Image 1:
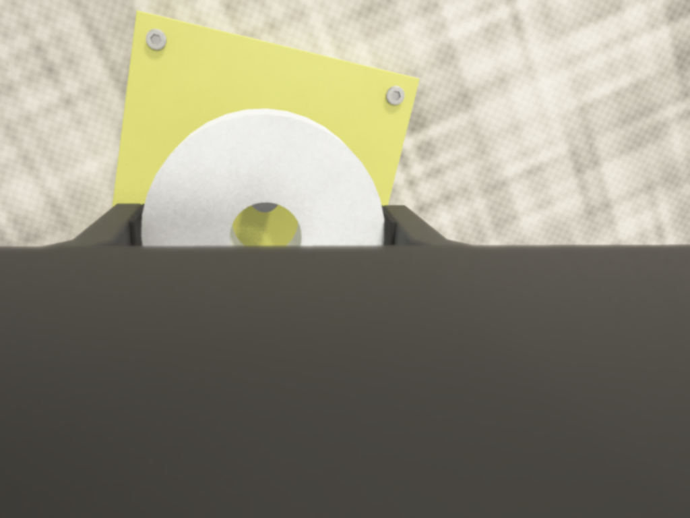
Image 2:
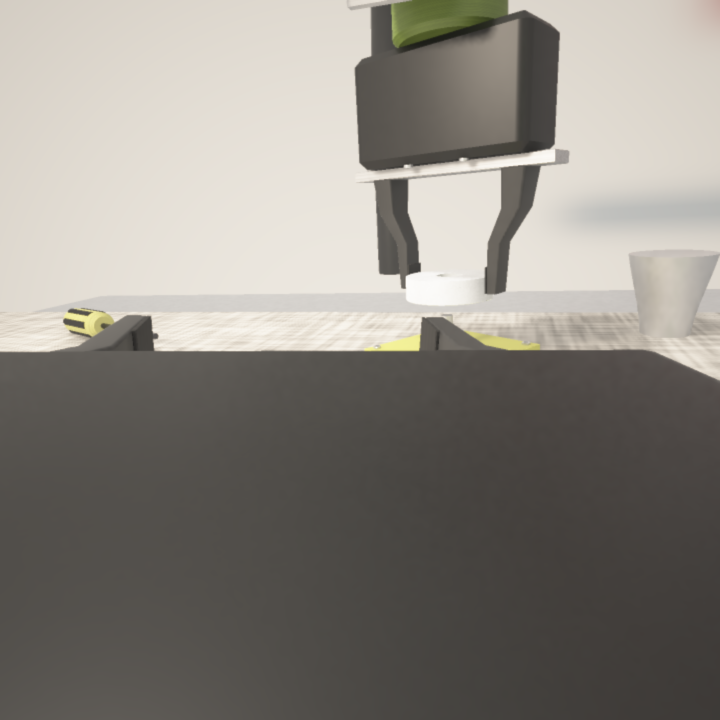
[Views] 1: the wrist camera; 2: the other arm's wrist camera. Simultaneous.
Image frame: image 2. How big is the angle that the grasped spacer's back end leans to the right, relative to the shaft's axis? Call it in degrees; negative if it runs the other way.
0

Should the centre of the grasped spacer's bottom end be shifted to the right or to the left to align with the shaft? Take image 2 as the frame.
left

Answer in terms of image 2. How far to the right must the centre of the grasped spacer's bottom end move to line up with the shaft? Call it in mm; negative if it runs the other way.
-1.7

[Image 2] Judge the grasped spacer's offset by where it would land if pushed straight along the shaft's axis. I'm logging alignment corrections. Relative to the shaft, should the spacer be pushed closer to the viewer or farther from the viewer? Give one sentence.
It should be pushed closer to the viewer.

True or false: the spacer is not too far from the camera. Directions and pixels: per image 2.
False
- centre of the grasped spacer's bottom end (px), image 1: (265, 221)
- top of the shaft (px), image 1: (264, 197)
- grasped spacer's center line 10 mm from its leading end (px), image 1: (265, 233)
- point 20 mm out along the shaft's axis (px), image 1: (265, 219)
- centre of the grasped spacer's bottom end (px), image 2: (449, 297)
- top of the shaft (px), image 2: (446, 315)
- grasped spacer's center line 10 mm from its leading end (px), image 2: (449, 280)
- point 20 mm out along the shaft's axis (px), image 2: (446, 280)
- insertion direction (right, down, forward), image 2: [0.06, 0.96, 0.28]
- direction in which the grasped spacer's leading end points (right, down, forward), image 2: [0.06, 0.96, 0.28]
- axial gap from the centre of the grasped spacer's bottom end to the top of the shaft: 9.6 mm
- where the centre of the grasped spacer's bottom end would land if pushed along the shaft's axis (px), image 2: (449, 313)
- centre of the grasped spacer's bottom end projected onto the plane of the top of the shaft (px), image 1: (264, 211)

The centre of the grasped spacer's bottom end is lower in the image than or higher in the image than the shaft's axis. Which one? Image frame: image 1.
lower
